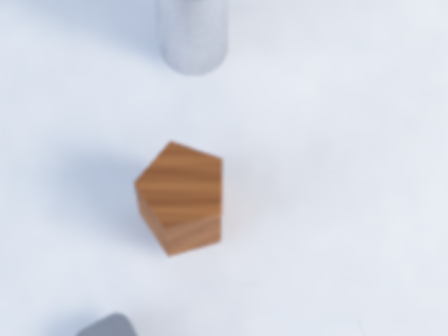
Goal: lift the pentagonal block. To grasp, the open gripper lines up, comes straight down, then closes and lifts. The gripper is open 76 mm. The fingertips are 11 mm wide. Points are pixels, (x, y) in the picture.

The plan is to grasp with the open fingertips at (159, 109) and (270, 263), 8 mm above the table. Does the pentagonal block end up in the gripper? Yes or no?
No
